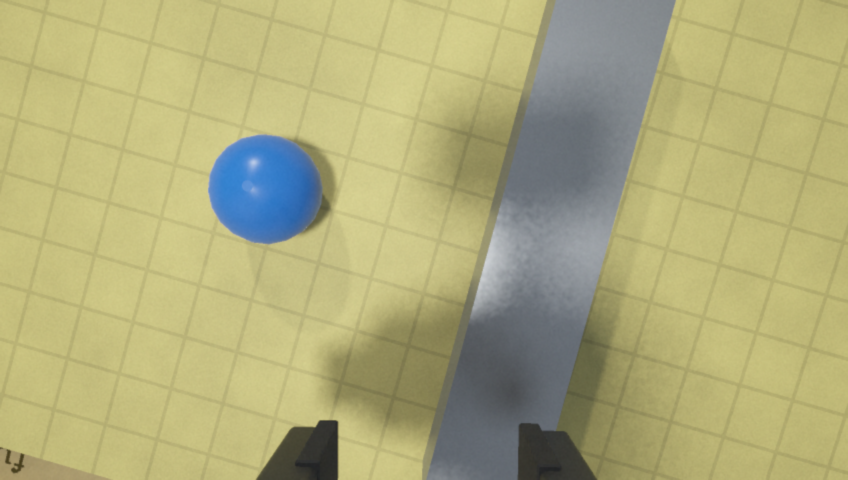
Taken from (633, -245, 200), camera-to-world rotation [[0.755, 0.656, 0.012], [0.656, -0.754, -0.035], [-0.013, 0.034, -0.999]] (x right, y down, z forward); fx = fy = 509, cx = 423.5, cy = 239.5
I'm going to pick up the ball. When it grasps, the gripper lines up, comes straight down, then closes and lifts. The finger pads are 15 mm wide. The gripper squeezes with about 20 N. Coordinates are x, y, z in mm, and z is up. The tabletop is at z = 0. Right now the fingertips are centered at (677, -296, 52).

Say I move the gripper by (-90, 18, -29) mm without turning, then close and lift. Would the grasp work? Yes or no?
Yes

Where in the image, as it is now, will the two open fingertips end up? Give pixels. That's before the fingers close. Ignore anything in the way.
(194, 207) and (344, 208)

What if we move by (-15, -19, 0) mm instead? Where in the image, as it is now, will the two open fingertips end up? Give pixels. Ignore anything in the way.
(259, 463) and (437, 467)

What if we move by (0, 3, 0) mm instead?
(345, 441) and (525, 444)

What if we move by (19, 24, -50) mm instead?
(438, 378) and (574, 381)

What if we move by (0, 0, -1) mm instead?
(340, 449) and (518, 452)
